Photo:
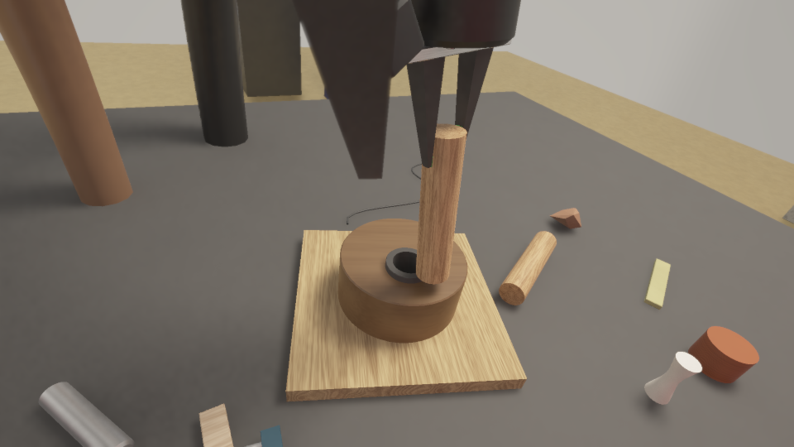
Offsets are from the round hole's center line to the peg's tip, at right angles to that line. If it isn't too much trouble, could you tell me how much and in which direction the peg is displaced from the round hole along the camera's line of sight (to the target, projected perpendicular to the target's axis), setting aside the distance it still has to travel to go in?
13.7 mm toward the camera
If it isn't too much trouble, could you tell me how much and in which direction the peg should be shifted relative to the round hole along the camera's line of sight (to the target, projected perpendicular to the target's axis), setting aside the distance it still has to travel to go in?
13.7 mm away from the camera
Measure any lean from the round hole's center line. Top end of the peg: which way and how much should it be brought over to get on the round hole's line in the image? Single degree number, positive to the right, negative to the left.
7°
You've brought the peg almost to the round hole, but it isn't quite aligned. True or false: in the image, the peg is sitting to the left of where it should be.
False
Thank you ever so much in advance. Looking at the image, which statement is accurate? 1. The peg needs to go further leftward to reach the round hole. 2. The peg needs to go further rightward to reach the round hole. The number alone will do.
1
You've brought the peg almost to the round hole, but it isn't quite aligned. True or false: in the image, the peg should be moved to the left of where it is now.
True
